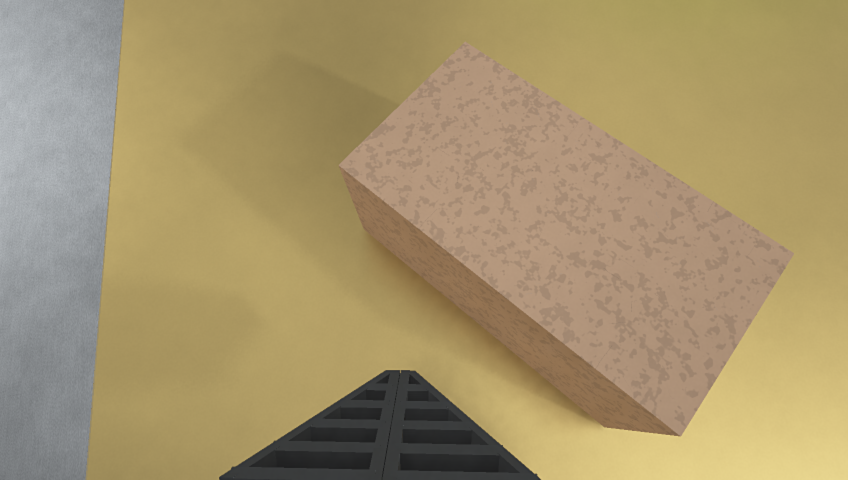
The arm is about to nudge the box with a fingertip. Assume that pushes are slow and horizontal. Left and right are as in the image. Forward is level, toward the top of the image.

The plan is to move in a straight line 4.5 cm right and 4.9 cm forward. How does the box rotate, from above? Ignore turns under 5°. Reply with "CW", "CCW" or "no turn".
no turn

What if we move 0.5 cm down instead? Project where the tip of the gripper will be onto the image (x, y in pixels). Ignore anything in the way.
[402, 384]

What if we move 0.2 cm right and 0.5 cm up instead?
[408, 383]

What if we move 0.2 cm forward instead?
[400, 377]

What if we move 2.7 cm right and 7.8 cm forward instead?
[479, 153]

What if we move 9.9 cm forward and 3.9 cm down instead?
[410, 159]
